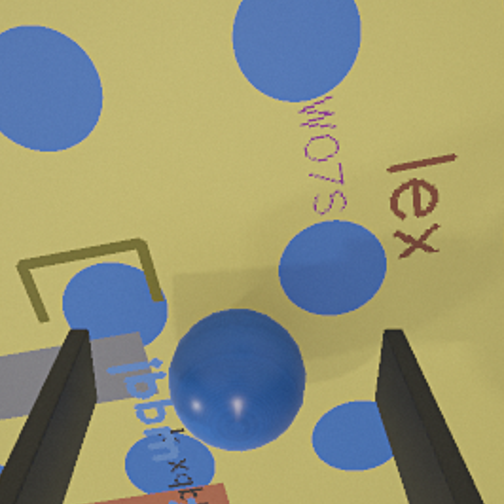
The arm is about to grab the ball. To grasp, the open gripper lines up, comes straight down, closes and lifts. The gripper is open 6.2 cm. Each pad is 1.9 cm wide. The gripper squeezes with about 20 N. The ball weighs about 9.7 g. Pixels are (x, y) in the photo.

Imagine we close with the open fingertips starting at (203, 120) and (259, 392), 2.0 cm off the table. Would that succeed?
No
